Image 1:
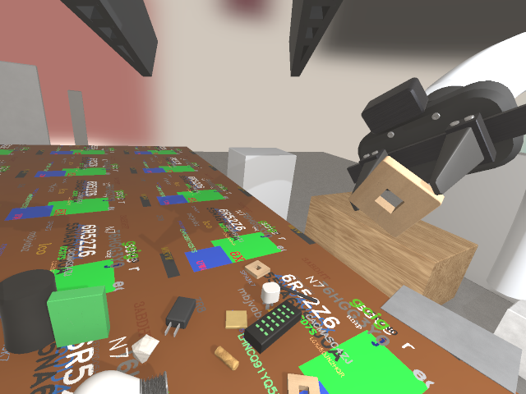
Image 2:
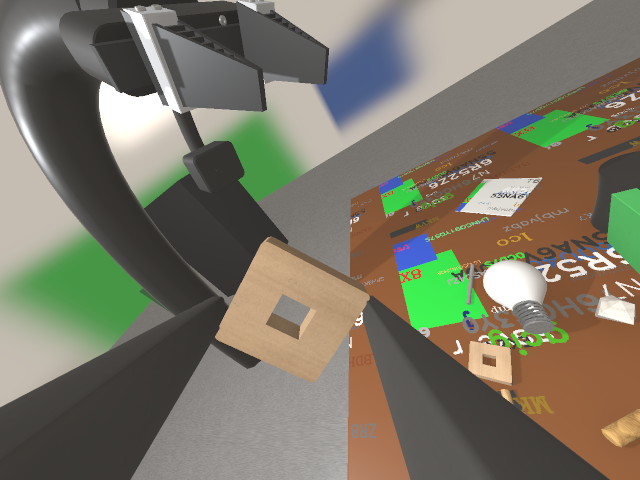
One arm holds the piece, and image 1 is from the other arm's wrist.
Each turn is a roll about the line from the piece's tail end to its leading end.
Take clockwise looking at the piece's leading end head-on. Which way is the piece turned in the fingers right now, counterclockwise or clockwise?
counterclockwise

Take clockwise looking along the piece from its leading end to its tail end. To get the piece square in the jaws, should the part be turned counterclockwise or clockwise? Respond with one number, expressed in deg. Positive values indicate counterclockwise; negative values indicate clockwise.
-29

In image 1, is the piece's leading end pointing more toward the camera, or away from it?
toward

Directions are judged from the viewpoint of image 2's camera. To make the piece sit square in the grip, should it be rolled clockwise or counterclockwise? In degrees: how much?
counterclockwise, 29°
